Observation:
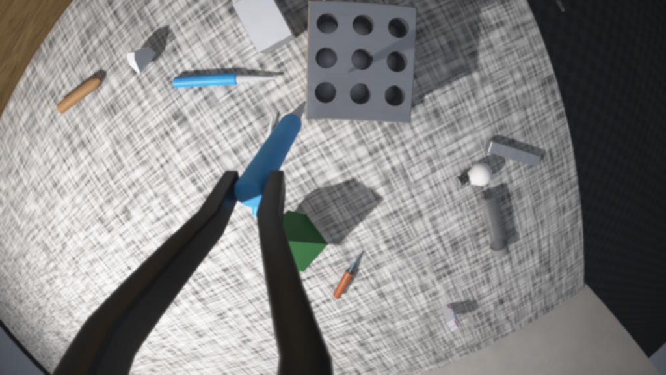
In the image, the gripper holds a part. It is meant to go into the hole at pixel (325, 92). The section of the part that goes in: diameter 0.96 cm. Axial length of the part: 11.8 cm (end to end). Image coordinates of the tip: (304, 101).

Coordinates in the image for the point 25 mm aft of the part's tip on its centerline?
(297, 113)
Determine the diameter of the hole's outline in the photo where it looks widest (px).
22 px
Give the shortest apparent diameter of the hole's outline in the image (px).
21 px
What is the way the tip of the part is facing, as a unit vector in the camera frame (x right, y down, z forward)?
[0.10, -0.54, 0.84]
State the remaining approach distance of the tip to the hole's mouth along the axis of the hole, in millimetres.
Hard to tell when looking along the axis: roughly 11 to 36 mm. A side view would settle it.
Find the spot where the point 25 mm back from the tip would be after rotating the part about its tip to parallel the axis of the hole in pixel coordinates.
(301, 106)
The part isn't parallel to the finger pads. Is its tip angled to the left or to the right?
Right
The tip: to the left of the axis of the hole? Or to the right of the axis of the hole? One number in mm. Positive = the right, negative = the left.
-13.8
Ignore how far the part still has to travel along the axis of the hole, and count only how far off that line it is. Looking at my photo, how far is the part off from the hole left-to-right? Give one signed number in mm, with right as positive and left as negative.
-13.8 mm
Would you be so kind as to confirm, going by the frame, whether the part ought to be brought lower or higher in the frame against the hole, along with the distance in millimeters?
Higher, 4.5 mm
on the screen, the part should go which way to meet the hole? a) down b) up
b
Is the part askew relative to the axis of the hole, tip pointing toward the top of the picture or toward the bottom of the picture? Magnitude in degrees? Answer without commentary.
Up, 11°
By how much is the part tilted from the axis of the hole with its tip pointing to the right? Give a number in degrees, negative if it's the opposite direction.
6
